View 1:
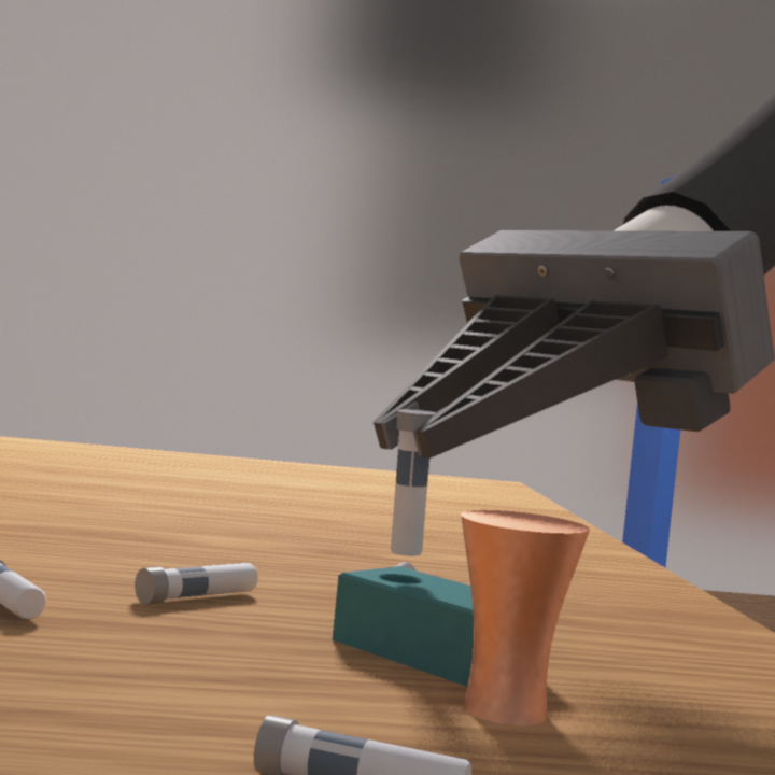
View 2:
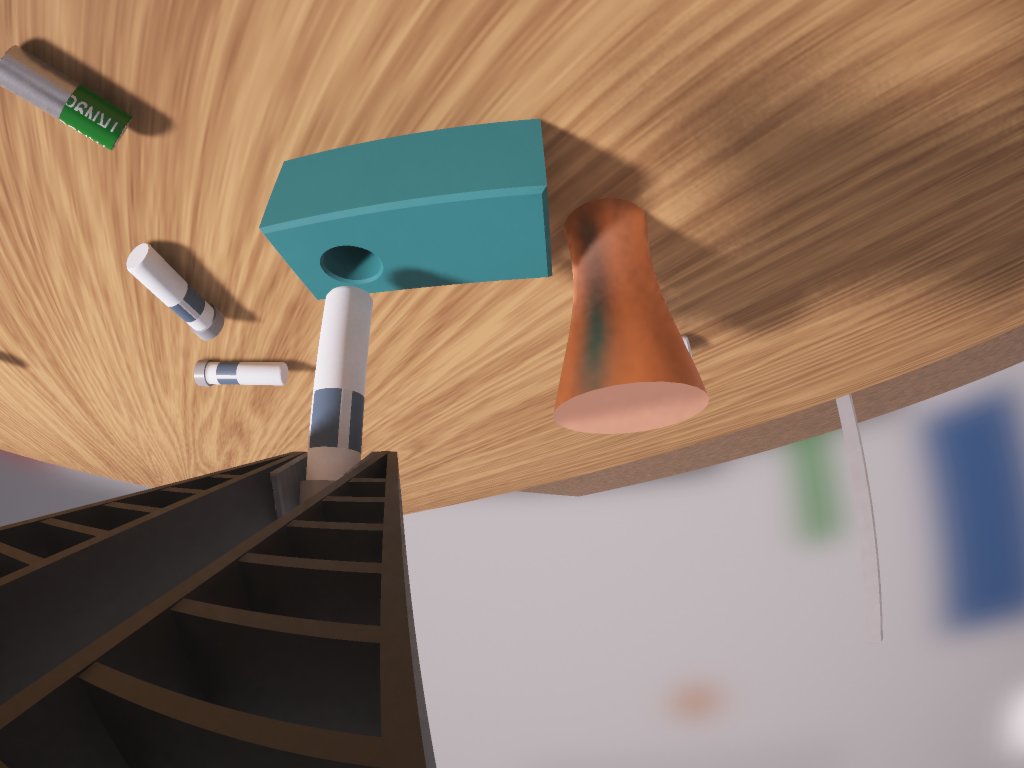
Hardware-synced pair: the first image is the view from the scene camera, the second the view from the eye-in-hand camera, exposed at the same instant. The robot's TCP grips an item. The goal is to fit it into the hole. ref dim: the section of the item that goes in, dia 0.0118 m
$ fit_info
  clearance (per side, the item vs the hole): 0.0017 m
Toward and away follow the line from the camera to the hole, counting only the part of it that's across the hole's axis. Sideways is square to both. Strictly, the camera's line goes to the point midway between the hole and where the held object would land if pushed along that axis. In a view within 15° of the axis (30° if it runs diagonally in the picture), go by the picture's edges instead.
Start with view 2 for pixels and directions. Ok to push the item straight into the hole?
Yes. It's lined up and straight, so guide it straight in.
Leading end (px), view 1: (406, 553)
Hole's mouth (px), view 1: (400, 578)
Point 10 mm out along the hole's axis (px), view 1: (403, 551)
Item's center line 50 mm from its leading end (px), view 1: (416, 417)
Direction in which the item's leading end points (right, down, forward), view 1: [-0.08, 0.99, 0.07]
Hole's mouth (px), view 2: (351, 265)
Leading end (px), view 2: (350, 297)
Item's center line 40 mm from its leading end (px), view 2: (334, 460)
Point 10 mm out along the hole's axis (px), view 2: (345, 298)
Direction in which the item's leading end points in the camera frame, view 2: [-0.03, -0.94, 0.34]
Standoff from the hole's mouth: 9.8 mm
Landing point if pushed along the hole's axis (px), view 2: (355, 265)
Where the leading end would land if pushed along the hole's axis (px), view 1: (403, 579)
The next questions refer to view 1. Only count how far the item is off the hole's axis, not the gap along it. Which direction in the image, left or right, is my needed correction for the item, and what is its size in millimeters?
Left, 1.0 mm
